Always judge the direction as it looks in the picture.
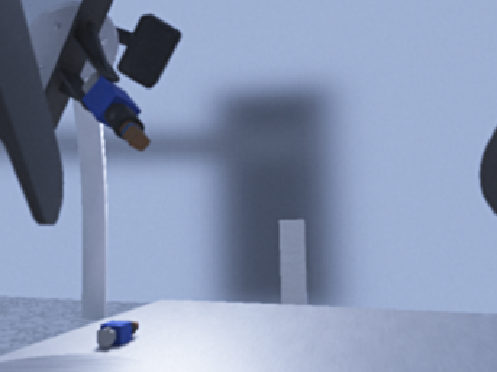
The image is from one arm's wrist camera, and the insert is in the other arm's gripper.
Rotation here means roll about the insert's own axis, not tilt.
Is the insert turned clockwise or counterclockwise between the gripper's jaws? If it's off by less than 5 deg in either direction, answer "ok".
Clockwise
